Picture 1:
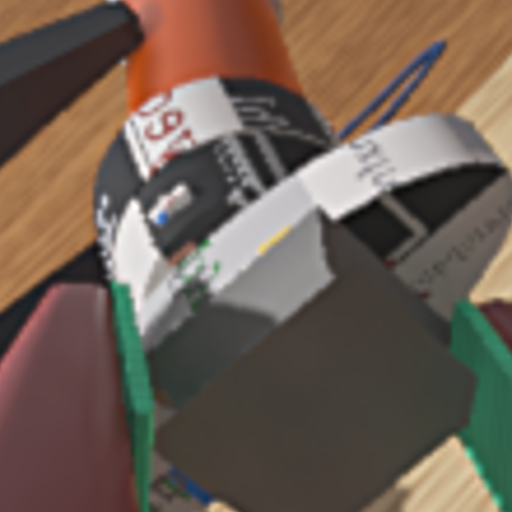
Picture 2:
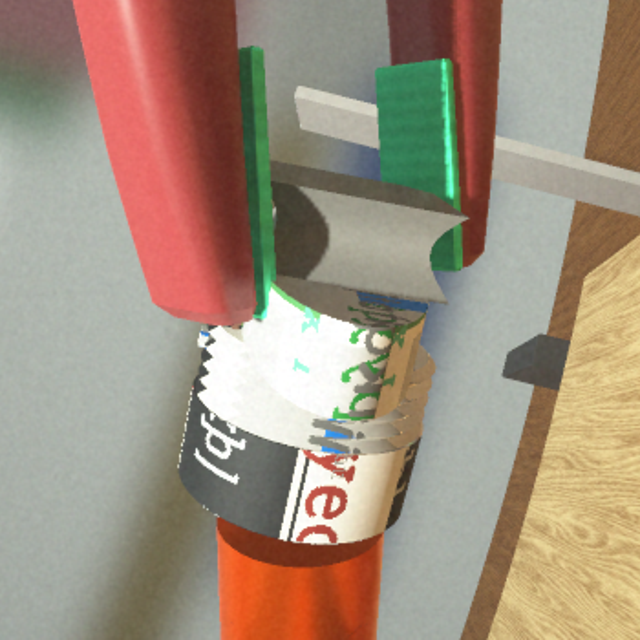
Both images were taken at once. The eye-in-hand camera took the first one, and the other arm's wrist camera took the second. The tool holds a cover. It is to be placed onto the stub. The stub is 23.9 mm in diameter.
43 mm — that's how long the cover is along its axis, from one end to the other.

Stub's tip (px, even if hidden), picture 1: (229, 169)
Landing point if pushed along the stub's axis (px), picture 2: (290, 524)
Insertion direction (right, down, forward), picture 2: [-0.01, 1.00, 0.08]
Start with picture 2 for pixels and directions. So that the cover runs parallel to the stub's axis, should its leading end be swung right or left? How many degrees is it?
10.3 degrees right
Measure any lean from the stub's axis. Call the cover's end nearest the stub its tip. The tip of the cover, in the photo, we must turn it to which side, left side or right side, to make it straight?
right
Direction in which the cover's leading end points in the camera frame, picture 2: [-0.19, 0.98, 0.03]
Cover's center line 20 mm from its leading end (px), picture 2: (319, 353)
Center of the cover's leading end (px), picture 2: (290, 485)
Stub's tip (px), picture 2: (300, 520)
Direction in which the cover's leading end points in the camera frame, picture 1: [-0.14, -0.41, 0.90]
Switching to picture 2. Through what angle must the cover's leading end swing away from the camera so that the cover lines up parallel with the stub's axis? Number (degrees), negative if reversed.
2.8
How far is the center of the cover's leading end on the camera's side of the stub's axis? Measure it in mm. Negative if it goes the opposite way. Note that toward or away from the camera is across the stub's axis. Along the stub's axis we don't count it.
1.1
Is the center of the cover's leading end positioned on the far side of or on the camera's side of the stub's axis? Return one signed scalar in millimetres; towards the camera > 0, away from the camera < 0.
1.1
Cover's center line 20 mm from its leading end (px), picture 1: (262, 284)
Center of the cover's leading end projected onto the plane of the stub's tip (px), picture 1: (214, 167)
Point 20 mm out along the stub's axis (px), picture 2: (303, 396)
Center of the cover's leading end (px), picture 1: (218, 190)
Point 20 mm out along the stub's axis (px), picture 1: (245, 244)
